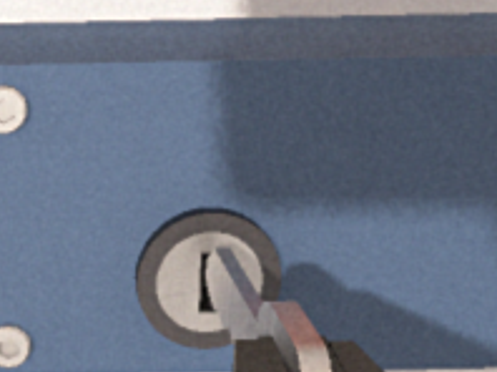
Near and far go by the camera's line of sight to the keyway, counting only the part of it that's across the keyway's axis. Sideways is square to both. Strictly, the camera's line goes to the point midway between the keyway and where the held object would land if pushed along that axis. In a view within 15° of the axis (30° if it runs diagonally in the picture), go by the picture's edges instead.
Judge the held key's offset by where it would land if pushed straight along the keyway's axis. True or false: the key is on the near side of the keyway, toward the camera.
True
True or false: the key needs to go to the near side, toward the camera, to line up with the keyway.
False
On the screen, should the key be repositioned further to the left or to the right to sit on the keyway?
It should be repositioned further to the left.
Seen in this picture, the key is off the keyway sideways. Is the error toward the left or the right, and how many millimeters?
Toward the right, 1.3 mm
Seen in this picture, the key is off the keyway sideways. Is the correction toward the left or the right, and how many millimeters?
Toward the left, 1.3 mm
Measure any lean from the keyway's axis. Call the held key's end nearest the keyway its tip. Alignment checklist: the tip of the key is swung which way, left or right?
left
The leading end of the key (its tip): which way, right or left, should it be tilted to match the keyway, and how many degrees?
Right, 3°
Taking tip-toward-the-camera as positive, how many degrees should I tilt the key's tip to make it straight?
-5 degrees
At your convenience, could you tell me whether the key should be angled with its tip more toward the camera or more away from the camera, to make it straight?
Away
